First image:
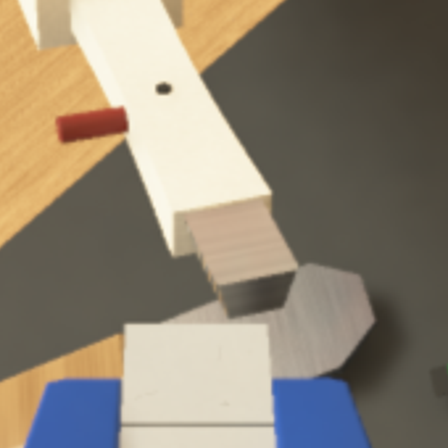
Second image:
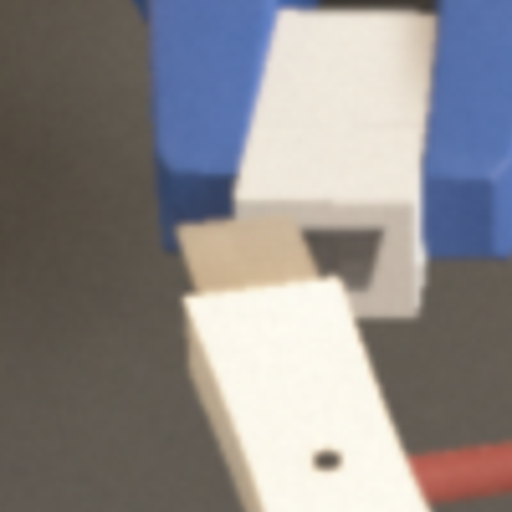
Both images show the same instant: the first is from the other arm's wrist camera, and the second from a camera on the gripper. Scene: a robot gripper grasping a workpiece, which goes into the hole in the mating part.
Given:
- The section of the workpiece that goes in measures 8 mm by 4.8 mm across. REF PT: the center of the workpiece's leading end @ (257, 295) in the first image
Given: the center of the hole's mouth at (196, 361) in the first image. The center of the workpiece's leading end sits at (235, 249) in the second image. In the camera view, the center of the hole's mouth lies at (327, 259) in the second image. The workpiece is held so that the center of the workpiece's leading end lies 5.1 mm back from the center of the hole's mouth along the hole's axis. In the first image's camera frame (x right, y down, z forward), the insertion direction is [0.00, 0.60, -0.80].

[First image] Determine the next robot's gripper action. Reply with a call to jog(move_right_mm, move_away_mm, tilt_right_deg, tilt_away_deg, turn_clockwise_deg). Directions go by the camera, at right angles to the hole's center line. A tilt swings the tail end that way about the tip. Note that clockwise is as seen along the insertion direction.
jog(-5.8, 3.2, 17, 0, 0)
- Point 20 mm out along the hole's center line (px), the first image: (194, 221)
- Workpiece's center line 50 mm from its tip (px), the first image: (121, 25)
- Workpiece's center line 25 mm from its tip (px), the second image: (307, 440)
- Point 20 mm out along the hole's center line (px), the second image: (300, 408)
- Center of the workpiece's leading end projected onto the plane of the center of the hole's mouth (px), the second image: (244, 214)
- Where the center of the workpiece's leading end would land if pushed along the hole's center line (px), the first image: (259, 334)
